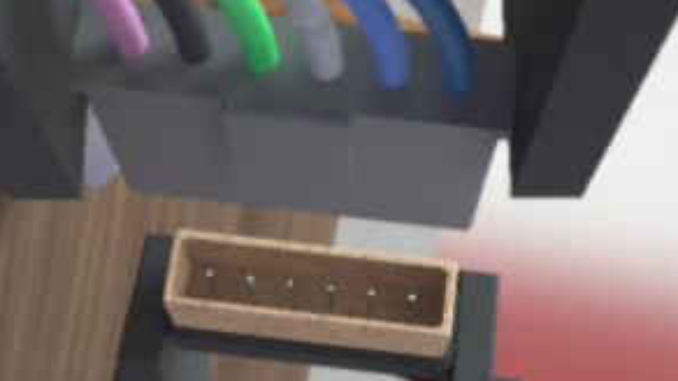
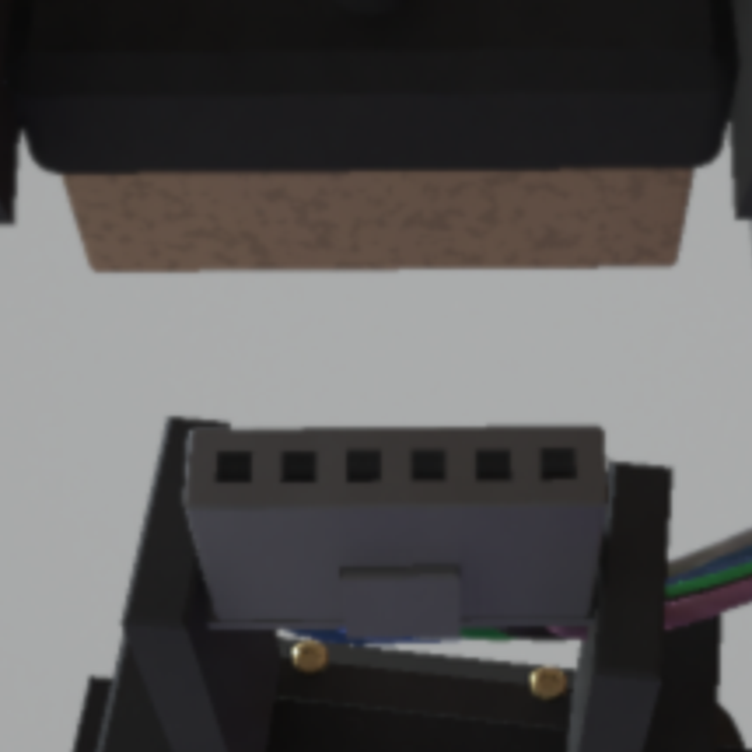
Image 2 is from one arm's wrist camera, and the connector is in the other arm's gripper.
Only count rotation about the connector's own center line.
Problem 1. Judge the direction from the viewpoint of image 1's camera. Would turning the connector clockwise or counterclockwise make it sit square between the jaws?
Counterclockwise
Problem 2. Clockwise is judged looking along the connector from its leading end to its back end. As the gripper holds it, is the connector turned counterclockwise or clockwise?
Counterclockwise
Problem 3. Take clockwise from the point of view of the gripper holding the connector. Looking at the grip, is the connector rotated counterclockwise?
No
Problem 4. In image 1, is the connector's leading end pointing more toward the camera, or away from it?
Away
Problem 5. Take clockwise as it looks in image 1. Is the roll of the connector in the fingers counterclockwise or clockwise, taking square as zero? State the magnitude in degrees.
7.2 degrees clockwise
